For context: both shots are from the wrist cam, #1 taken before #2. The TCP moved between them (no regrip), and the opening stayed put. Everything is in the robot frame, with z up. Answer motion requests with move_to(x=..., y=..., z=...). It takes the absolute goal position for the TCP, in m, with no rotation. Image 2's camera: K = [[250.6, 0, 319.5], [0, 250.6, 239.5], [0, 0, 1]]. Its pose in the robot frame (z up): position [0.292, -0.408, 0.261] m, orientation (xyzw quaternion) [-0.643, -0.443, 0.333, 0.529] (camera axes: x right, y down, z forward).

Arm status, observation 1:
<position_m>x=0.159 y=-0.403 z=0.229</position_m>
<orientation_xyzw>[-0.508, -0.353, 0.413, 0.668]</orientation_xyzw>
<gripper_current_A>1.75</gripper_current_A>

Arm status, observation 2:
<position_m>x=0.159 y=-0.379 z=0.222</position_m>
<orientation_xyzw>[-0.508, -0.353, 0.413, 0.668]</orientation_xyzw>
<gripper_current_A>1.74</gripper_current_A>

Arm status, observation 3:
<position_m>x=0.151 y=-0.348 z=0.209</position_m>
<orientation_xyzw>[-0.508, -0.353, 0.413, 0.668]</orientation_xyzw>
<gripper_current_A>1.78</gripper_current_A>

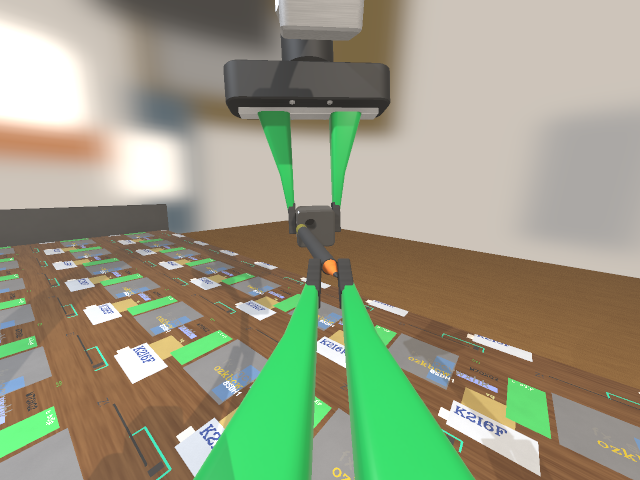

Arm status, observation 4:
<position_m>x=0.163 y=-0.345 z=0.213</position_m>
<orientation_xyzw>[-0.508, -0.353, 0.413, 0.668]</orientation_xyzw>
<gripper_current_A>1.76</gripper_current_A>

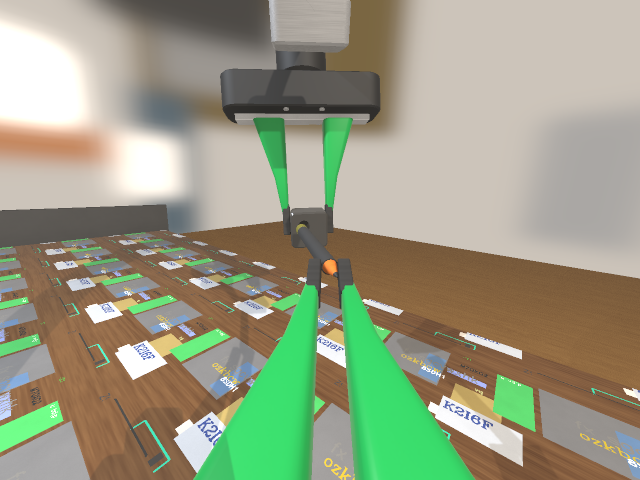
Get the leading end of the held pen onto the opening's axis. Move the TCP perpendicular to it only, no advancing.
move_to(x=0.164, y=-0.342, z=0.213)
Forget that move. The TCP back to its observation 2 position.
move_to(x=0.159, y=-0.379, z=0.222)
